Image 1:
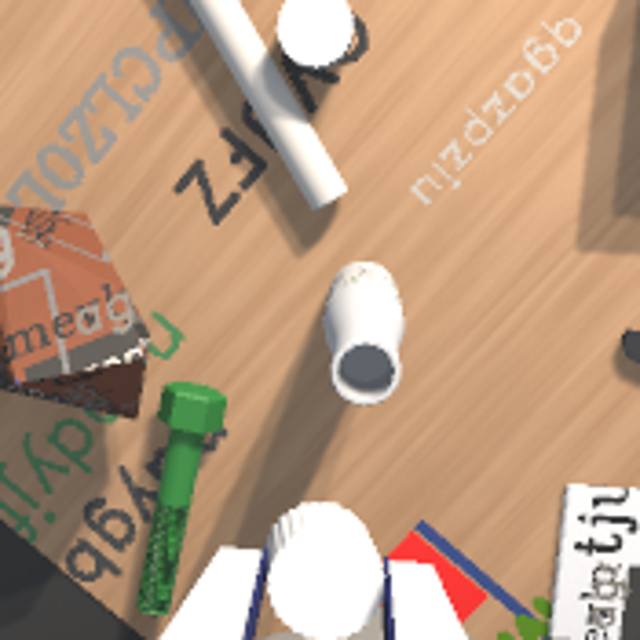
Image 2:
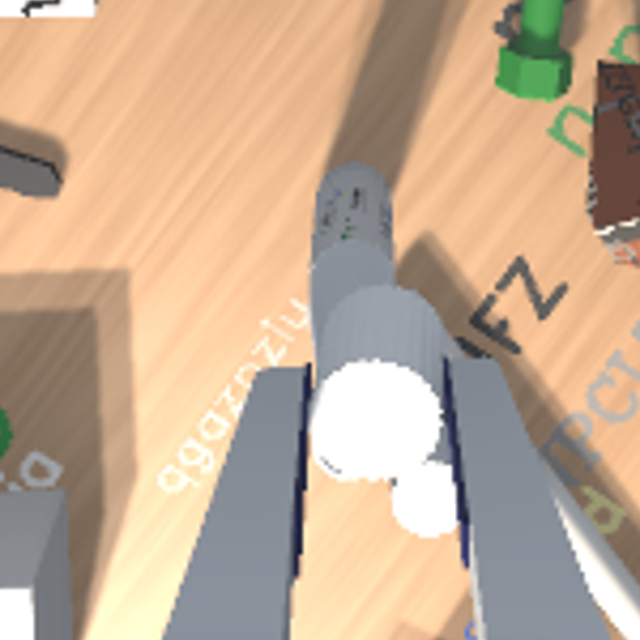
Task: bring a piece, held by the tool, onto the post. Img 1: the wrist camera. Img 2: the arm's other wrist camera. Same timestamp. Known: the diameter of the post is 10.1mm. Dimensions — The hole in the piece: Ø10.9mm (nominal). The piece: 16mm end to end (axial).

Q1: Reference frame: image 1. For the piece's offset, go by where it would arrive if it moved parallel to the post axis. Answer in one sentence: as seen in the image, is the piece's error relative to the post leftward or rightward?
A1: Its error is leftward.
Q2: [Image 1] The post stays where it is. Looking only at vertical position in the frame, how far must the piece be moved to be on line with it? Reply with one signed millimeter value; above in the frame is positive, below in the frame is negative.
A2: +22.5 mm
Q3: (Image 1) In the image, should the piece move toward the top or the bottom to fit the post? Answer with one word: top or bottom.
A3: top
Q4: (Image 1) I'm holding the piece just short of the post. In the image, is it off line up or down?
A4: down
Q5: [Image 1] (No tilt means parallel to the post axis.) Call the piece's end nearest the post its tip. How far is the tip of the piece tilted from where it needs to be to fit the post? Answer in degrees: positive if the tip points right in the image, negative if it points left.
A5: -5°
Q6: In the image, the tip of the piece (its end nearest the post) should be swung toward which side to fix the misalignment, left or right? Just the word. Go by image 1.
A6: right
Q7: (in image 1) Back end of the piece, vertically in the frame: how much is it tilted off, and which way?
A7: 5°, up
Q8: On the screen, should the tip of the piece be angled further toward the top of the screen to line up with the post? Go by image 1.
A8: Yes
